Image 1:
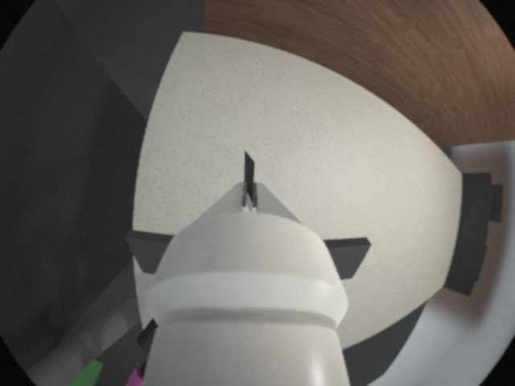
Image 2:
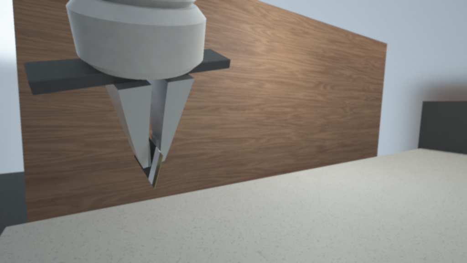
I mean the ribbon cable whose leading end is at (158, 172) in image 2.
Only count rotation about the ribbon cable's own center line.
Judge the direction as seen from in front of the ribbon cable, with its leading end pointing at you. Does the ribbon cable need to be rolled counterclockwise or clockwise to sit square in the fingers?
counterclockwise
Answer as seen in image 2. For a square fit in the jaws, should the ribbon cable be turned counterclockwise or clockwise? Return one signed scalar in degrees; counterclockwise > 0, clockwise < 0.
+14
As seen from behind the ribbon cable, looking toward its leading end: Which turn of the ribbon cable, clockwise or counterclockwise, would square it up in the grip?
clockwise
